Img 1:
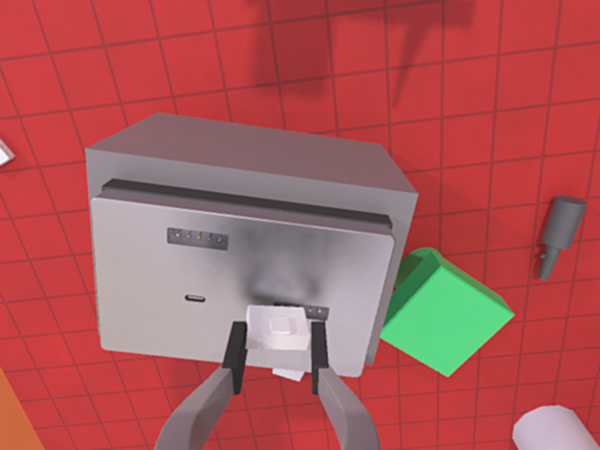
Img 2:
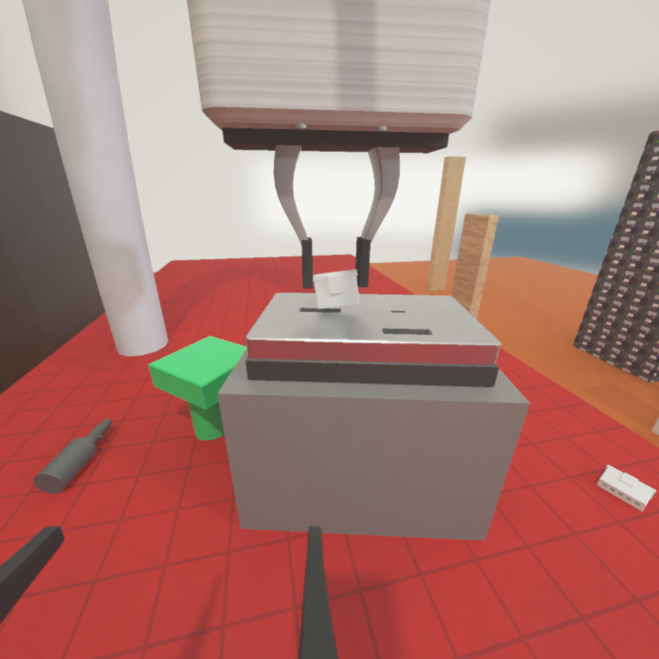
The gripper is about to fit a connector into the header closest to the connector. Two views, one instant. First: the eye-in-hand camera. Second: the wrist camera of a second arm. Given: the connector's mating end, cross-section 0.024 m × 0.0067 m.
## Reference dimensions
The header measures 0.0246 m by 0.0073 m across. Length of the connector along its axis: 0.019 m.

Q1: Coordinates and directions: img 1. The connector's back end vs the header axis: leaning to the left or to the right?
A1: right
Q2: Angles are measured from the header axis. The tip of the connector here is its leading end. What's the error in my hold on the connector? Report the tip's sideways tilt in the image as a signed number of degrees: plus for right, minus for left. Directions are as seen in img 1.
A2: -9°
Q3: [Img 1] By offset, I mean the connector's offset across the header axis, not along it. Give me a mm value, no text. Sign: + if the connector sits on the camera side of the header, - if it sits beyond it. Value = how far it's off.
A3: 1
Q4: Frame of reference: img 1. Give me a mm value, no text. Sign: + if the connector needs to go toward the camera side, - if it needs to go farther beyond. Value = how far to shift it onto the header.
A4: -1
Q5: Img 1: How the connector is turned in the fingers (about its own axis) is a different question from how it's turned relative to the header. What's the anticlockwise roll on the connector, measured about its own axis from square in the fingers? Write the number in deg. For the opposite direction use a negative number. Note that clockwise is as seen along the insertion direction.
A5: -9
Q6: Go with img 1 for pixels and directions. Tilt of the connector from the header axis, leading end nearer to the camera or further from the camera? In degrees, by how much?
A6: 2° nearer
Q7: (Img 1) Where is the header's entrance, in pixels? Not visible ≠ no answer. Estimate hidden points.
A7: (300, 311)
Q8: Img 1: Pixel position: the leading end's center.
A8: (275, 312)
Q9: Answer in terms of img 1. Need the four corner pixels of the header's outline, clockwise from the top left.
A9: (273, 300), (330, 307), (327, 321), (272, 314)
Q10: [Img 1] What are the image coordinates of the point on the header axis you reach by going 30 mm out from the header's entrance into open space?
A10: (300, 358)
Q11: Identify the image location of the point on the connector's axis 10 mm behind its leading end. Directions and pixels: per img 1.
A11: (277, 327)
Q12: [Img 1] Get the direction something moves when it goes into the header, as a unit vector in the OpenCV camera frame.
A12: [0.00, -0.41, 0.91]
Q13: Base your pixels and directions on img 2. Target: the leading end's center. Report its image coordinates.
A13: (338, 305)
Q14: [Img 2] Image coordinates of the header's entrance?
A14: (320, 310)
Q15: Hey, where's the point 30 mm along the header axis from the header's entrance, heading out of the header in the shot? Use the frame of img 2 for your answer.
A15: (319, 259)
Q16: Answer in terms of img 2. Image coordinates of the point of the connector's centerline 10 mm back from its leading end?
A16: (336, 288)
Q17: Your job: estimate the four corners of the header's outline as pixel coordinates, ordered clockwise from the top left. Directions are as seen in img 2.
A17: (300, 307), (340, 308), (340, 312), (298, 311)
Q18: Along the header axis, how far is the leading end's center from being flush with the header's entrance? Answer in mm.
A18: 4 mm
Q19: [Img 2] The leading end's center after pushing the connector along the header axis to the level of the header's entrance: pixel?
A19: (338, 310)
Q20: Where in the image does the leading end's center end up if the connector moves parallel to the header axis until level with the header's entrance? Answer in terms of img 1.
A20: (275, 307)
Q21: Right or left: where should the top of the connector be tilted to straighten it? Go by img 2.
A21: right
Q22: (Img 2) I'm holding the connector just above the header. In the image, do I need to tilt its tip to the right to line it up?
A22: No
